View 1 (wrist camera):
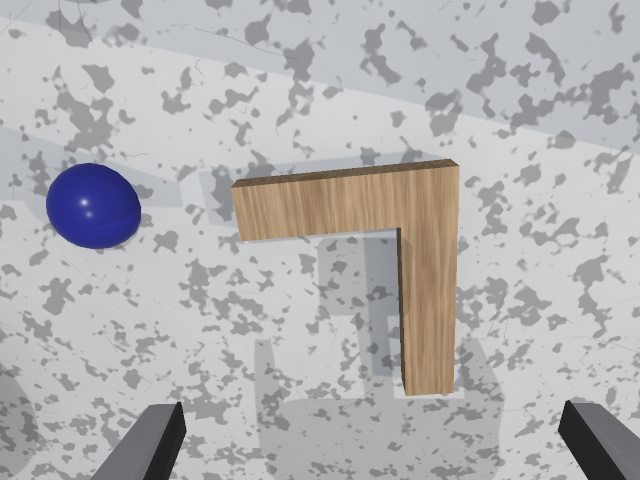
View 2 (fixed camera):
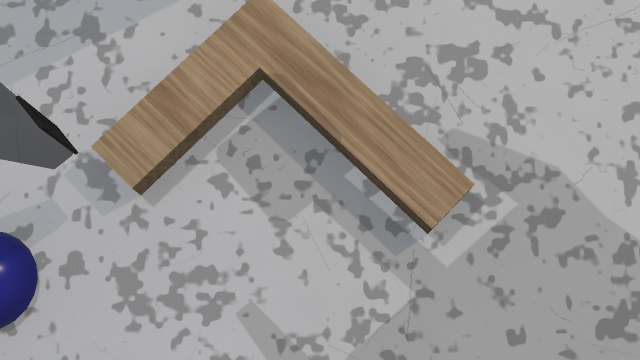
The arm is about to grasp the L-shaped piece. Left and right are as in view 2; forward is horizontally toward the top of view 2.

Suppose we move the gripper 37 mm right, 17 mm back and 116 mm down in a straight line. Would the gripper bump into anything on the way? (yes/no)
yes
